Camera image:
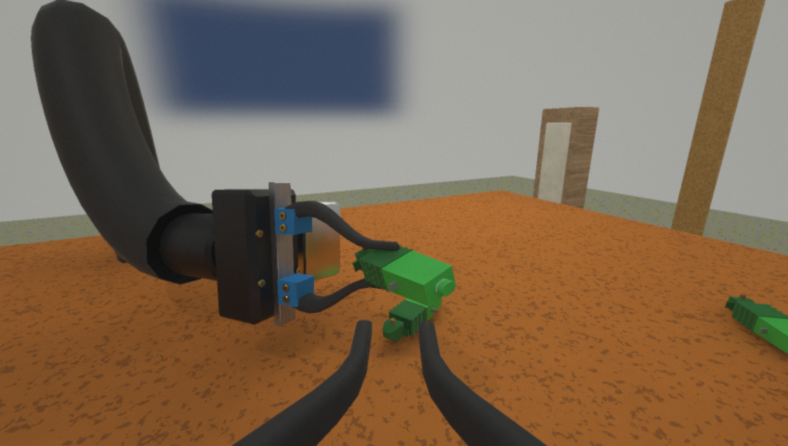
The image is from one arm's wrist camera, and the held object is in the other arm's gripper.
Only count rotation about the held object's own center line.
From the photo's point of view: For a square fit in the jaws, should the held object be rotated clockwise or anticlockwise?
clockwise

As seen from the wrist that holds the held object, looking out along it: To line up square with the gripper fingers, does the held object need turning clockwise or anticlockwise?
anticlockwise

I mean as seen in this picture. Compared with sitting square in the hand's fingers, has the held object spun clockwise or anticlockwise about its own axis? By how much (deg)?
anticlockwise, 19°
